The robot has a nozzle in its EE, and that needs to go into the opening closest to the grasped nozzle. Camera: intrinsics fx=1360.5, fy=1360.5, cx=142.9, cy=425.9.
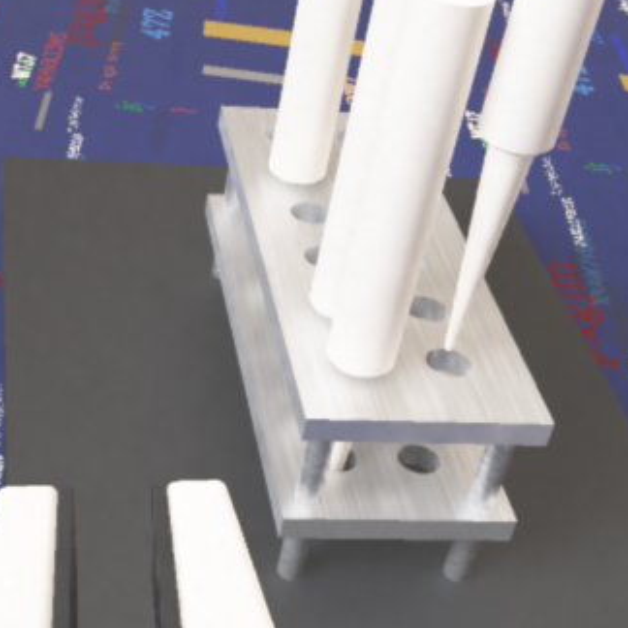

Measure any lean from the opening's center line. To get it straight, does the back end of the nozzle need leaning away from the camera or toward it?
Away from the camera

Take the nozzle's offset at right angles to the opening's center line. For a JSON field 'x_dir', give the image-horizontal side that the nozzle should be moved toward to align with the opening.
right

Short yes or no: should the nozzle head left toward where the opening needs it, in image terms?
No
